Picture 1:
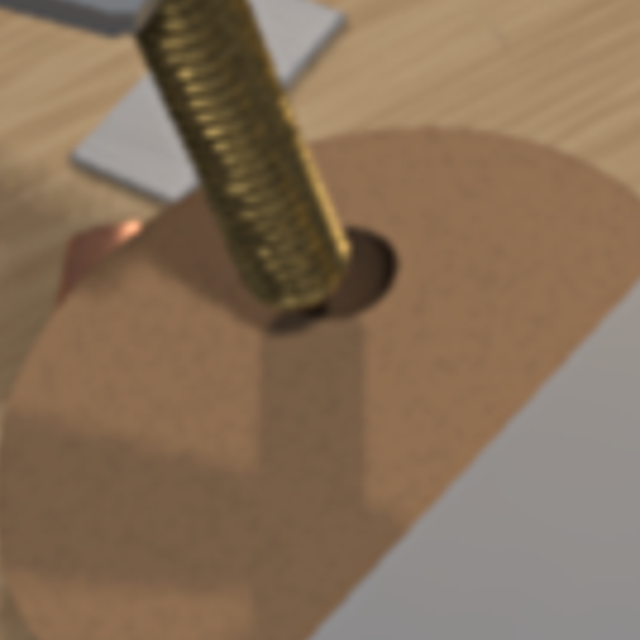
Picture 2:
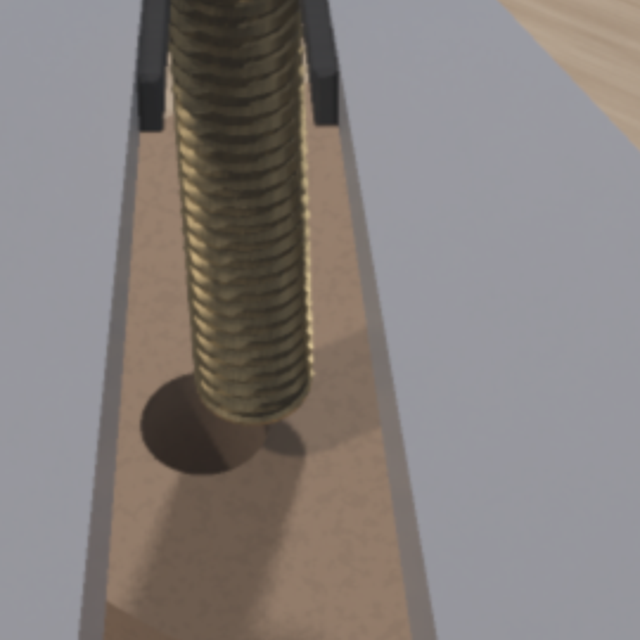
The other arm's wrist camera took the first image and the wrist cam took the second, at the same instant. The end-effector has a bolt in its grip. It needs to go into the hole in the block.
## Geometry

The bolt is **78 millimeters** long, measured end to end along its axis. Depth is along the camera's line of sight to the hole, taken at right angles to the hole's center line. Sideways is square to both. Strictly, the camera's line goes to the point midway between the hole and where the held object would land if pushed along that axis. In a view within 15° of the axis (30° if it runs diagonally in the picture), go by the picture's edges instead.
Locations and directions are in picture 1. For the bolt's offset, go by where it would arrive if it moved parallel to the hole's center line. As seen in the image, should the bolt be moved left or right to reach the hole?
Right
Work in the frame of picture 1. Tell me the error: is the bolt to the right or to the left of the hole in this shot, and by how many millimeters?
To the left, 4.4 millimeters
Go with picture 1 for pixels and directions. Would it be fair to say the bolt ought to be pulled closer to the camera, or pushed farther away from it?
pushed
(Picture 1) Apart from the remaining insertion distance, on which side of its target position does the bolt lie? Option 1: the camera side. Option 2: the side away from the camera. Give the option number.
1
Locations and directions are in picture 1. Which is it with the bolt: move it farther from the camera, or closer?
Move it farther from the camera, 3.1 mm.
